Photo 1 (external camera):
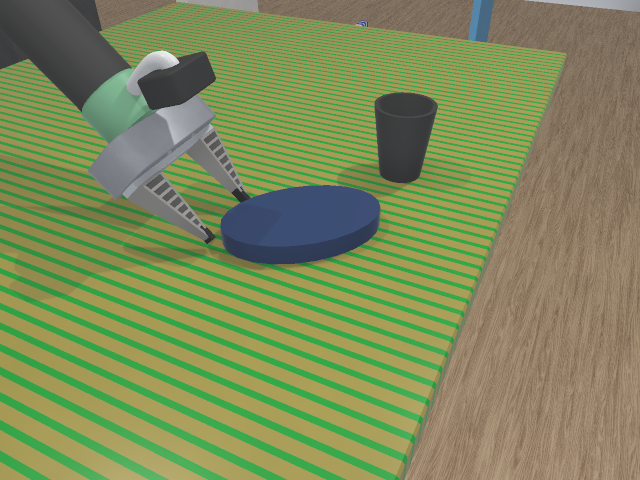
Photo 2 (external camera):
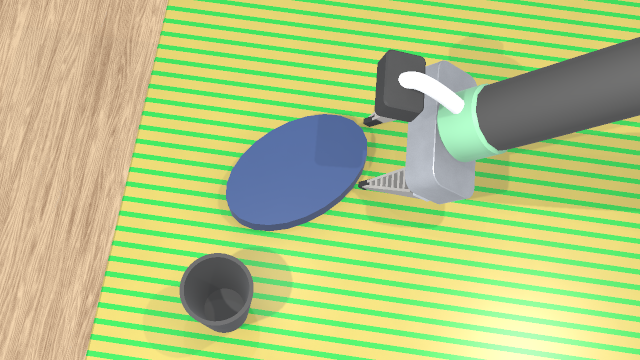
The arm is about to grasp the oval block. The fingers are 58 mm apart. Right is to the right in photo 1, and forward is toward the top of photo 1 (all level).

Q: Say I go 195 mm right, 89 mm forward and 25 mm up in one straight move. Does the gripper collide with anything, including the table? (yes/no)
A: yes
